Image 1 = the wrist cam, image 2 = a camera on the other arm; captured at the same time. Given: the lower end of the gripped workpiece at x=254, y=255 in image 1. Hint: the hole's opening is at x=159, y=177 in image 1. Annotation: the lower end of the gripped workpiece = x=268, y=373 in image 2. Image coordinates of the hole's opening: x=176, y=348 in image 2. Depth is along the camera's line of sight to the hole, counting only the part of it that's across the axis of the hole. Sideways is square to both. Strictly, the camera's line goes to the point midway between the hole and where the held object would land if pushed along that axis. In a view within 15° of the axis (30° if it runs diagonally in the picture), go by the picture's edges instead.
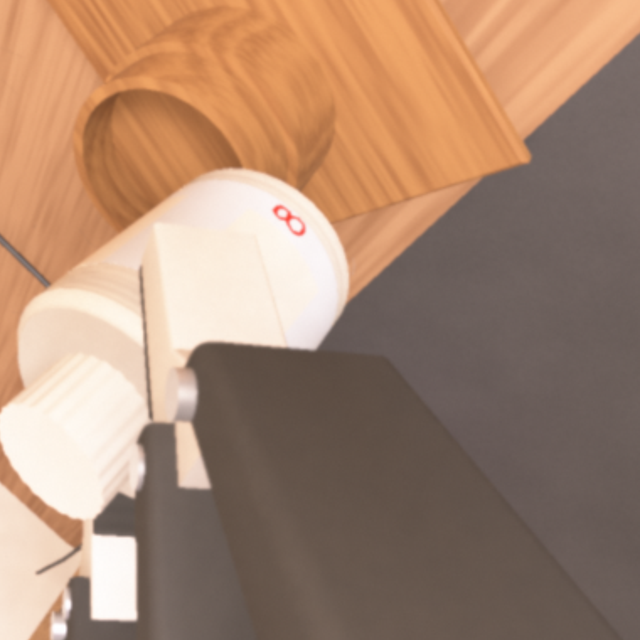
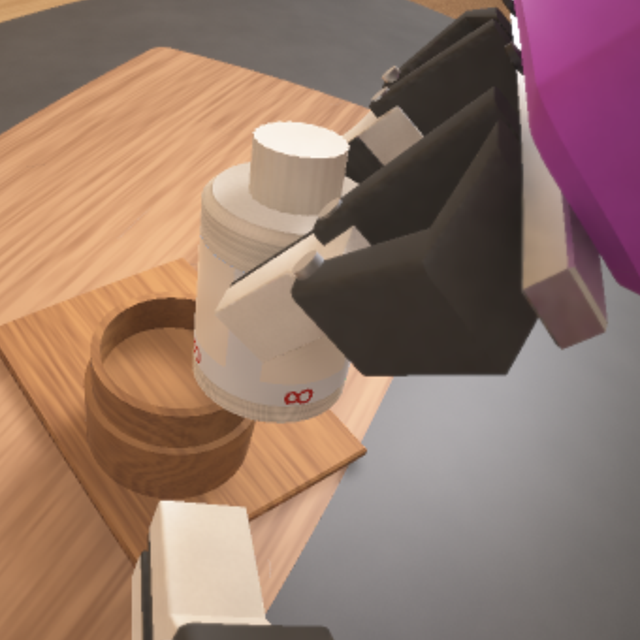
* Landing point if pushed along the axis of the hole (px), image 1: x=263, y=244
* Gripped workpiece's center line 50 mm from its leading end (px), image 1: x=93, y=416
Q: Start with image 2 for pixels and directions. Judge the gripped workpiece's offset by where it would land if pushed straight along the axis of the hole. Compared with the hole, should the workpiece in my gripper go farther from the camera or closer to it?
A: It should go farther from the camera.
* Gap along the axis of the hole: 4 mm
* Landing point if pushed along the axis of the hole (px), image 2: x=265, y=384
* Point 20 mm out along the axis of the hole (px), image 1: x=104, y=230
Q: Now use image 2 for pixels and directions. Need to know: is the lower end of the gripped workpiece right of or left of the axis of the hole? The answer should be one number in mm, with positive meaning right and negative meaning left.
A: 23
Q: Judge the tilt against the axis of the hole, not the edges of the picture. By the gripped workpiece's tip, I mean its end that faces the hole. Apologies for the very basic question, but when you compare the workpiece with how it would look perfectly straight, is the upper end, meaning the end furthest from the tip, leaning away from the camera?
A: Yes
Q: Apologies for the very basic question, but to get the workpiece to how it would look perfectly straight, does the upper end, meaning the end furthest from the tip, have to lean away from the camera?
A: No
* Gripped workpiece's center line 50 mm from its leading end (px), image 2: x=295, y=185
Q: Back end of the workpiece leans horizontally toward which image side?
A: Left
